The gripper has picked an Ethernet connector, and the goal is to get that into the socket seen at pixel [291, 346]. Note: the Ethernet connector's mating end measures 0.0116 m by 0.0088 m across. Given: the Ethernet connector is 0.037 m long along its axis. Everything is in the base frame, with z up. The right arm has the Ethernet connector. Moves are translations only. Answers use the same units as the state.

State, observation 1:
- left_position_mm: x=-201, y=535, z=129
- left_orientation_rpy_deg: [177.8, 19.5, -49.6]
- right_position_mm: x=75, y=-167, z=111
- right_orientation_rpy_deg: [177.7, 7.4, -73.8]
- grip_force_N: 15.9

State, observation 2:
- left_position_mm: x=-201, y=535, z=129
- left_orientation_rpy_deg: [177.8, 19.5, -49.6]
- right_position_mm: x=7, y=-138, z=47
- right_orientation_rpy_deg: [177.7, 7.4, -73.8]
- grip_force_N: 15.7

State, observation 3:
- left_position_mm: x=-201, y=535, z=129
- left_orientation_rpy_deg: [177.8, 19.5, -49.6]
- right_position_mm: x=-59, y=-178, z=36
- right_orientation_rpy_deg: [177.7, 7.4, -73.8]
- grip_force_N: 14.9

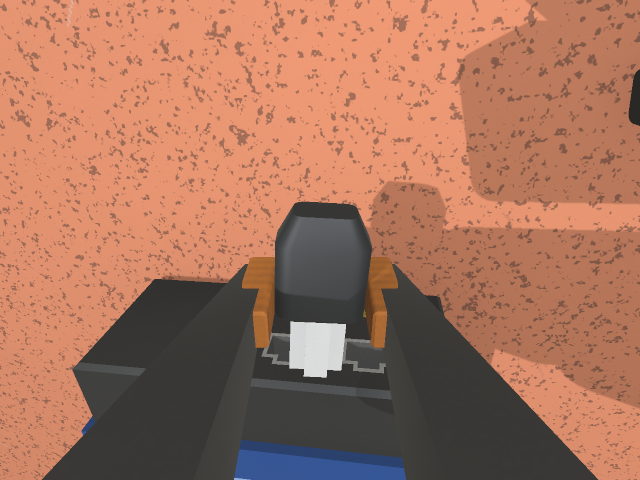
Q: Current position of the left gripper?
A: x=-201, y=535, z=129
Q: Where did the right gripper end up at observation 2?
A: x=7, y=-138, z=47
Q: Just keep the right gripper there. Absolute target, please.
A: x=-59, y=-178, z=36
